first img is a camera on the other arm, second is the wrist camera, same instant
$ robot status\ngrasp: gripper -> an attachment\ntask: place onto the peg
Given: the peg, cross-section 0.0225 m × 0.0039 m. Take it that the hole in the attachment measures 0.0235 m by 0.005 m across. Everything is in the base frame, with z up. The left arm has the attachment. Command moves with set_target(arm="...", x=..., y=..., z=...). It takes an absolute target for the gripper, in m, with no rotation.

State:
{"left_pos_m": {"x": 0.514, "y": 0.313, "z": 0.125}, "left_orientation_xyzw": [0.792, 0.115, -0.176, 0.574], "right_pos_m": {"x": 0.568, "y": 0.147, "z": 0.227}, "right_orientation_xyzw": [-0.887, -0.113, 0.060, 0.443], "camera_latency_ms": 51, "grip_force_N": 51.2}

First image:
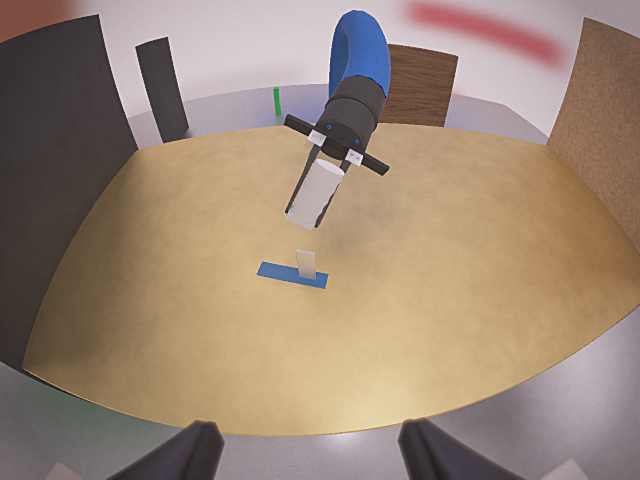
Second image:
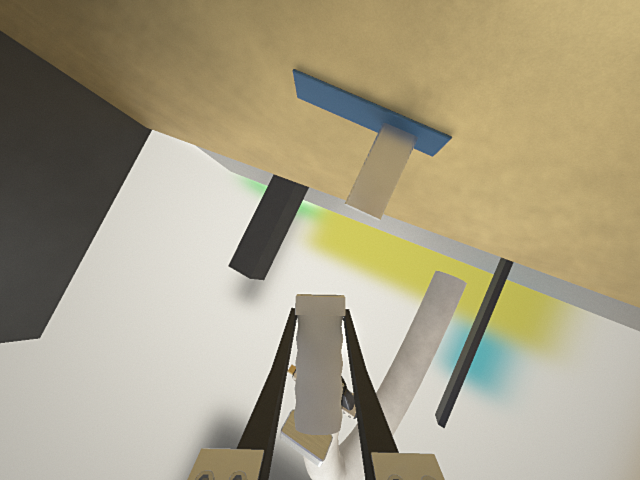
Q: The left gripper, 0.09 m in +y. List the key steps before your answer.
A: Now at {"x": 0.514, "y": 0.313, "z": 0.125}
Move by {"x": 0.000, "y": 0.090, "z": 0.000}
x: 0.514 + 0.000 = 0.514
y: 0.313 + 0.090 = 0.403
z: 0.125 + 0.000 = 0.125
Final answer: set_target(arm="left", x=0.514, y=0.403, z=0.125)
